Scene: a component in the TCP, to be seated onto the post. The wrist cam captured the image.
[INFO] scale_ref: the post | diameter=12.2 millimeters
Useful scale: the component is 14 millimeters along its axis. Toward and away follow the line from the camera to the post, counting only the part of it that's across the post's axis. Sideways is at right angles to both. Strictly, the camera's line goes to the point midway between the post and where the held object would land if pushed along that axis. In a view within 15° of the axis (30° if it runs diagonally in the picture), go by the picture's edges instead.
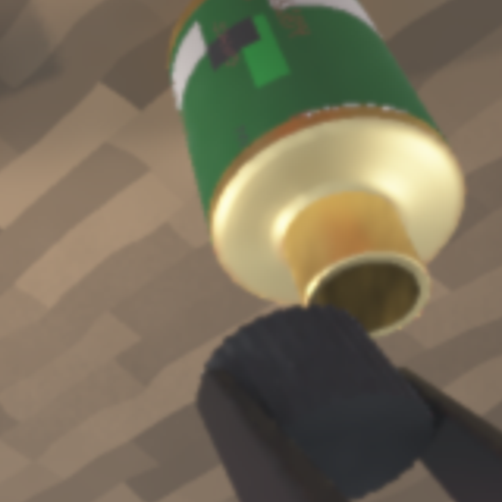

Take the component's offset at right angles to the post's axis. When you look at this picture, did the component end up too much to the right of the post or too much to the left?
left

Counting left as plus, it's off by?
10.1 mm

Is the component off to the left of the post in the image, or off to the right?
It's off to the left.

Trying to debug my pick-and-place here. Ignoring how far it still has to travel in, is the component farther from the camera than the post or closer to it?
Farther

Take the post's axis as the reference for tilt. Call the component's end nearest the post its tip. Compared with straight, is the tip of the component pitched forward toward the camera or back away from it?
The tip is pitched forward toward the camera.

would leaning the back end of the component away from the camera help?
no

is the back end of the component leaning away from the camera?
yes

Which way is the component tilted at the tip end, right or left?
Left

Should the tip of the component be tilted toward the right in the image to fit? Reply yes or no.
yes
